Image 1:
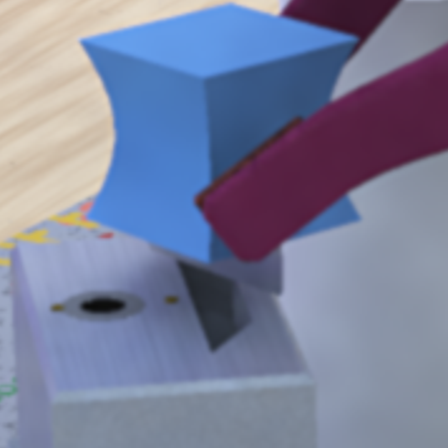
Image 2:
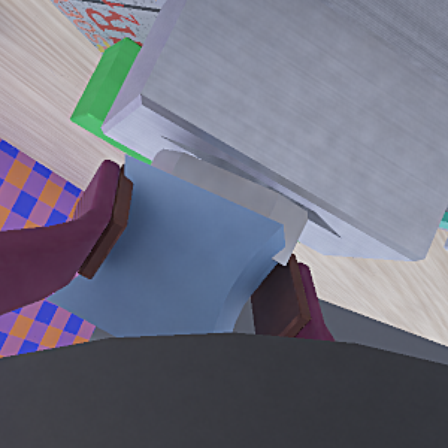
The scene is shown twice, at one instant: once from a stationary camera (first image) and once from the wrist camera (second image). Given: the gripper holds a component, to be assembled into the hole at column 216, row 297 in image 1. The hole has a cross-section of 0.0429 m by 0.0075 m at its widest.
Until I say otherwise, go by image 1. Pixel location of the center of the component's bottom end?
[224, 269]
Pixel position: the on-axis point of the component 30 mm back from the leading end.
[218, 68]
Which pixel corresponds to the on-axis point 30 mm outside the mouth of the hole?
[211, 97]
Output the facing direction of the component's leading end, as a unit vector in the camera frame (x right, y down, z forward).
[0.06, 0.95, 0.31]
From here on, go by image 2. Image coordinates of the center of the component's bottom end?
[231, 175]
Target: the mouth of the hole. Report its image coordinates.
[262, 187]
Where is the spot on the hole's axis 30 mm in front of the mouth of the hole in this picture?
[194, 334]
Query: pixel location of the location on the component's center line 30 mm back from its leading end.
[155, 324]
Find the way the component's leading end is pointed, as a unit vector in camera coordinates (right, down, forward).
[0.46, -0.88, 0.14]
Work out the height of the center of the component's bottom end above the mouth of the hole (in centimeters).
0.1 cm
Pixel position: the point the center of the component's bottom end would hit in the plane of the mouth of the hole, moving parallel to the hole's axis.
[235, 168]
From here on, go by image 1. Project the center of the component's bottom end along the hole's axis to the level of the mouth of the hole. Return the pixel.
[224, 279]
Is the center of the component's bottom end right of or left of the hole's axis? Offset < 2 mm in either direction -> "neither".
neither
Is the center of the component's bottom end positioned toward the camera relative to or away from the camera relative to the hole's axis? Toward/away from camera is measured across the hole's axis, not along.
Away
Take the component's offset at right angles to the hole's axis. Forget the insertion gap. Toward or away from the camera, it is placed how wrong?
Too far away from the camera
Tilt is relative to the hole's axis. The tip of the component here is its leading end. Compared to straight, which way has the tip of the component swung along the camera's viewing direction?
Toward the camera
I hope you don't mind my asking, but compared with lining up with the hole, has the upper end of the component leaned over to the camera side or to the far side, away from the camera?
Far side
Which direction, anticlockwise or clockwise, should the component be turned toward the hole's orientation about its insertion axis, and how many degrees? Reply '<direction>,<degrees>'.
clockwise,31
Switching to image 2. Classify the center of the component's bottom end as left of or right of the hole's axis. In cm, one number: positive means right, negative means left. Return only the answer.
-0.6
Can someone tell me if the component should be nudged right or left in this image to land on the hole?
It should be nudged right.
